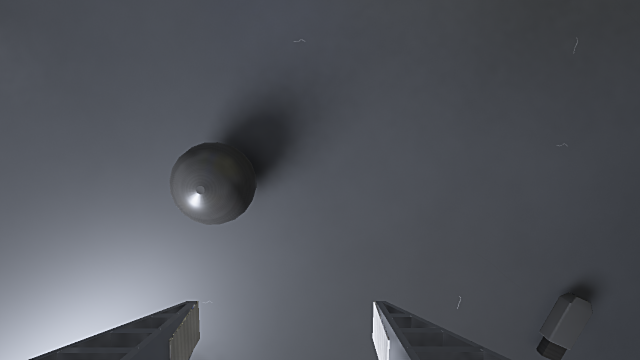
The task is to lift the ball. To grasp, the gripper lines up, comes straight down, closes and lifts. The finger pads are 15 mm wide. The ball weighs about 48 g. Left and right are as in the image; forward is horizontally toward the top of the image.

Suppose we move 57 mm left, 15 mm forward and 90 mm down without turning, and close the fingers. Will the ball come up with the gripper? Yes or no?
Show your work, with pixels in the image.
Open fingertips: (157, 220) and (260, 220)
Their height above the table: 32 mm
Way in: clear.
The fingers overlap it by 16 mm from their tips.
They meet a corner or a slope.
That's too steep for friction to hold.
Answer: No
